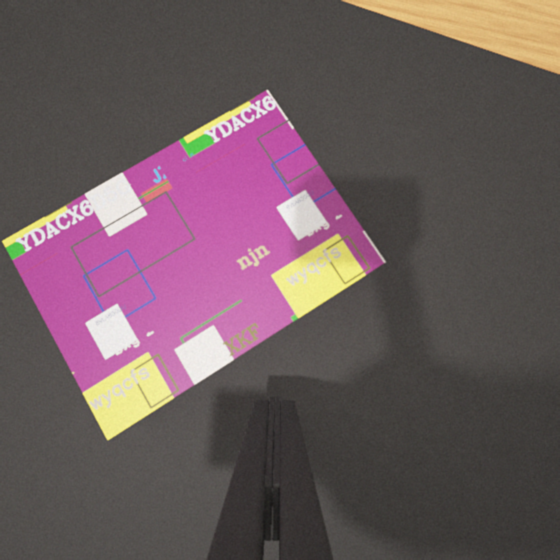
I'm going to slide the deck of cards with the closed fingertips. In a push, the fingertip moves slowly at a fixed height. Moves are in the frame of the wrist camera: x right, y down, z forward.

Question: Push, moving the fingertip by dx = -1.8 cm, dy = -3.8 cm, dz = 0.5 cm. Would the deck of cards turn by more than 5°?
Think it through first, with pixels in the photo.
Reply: The push goes from (274, 418) to (220, 299).
In the photo, it goes mostly up.
The center of mass is at (201, 257).
The push's line passes through the center of mass.
Pushing up, through the center of mass, slides it with almost no turn.
Answer: No

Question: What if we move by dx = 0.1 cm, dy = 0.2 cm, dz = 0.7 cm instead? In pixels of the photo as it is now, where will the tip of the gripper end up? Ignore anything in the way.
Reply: (277, 413)

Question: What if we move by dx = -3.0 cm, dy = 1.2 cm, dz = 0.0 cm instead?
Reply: (183, 456)

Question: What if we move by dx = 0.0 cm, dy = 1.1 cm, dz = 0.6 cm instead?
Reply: (274, 443)

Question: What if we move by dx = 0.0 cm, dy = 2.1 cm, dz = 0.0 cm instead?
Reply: (274, 481)
